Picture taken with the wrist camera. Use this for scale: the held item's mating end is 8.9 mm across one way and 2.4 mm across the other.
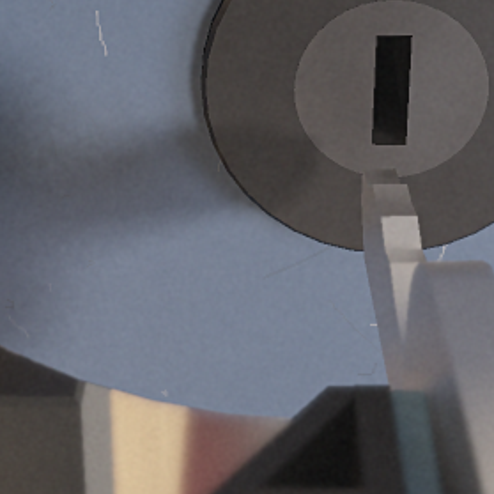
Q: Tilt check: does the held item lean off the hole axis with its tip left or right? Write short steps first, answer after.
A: Tip at (378, 184)
30 mm back along its center line: (439, 454)
If it were straight, that would be at (404, 430)
The difference has a component of 31.9 px right
At about 17.63 px/mm, that's 31.9 / 17.63 = 1.8 mm
Its tail end leans asin(1.8 / 30) = 3° that way, so its tip points left
So: Left
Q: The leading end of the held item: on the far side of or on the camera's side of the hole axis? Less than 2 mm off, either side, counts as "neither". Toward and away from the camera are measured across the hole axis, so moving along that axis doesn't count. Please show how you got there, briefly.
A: Tip at (378, 184), hole at (391, 90)
Gap along the axis ≈ 6.9 mm
Pushed straight in, it lands at (374, 143)
Its miss has a component of 50.1 px away from the camera
Scale that way ≈ 11.69 px/mm
Offset = 50.1 / 11.69 = 4.3 mm
So: Far side
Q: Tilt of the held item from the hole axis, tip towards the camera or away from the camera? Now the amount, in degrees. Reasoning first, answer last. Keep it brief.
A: If it were straight, the held item would be seen about 28° from end-on
It's seen about 32° from end-on
Its tail end leans 32 - 28 = 4° away from the camera, so its tip points towards the camera
So: Towards, 4 deg
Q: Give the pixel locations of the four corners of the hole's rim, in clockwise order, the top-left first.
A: (376, 34), (412, 35), (406, 144), (371, 144)
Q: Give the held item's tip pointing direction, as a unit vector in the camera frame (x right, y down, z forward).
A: [-0.07, -0.48, 0.87]
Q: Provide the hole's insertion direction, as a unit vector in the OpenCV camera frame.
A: [-0.01, -0.43, 0.90]
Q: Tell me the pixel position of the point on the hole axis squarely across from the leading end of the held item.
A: (396, 129)
